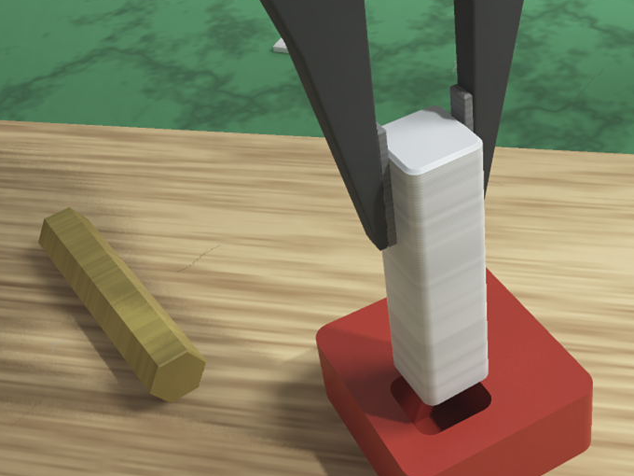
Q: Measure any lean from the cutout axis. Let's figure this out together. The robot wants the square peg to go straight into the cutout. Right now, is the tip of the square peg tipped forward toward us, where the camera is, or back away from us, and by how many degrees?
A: Back away from us, 1.8 degrees.

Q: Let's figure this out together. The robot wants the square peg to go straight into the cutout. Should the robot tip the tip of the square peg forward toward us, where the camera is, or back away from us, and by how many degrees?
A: Forward toward us, 1.8 degrees.

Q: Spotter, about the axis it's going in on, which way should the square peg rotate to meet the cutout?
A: Clockwise

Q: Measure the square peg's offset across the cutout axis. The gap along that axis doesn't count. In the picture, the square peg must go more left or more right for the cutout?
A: More left
